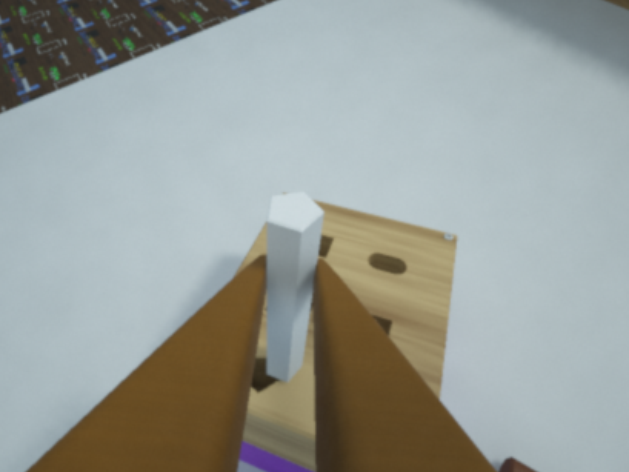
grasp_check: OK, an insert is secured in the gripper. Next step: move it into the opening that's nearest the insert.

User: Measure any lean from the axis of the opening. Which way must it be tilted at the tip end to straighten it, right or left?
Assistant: right
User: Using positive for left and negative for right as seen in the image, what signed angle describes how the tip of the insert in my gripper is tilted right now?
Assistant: 2.4°
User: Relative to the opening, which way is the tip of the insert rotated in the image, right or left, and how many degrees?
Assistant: Left, 2.4 degrees
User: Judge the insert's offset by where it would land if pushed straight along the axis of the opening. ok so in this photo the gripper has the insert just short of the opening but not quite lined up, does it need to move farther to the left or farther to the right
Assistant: farther to the left
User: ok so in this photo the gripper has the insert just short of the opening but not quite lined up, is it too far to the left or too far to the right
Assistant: too far to the right
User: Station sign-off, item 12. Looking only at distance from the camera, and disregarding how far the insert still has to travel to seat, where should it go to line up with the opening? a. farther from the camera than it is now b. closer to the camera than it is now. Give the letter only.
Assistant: b
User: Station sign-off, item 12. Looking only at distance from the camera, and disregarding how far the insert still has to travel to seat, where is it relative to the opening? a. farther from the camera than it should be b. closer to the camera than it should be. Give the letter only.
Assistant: a
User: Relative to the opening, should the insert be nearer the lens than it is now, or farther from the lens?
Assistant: Nearer
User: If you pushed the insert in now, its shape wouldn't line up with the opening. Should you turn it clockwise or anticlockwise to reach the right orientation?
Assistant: Turn it clockwise.
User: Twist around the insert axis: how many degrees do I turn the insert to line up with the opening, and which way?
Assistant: 17.2°, clockwise
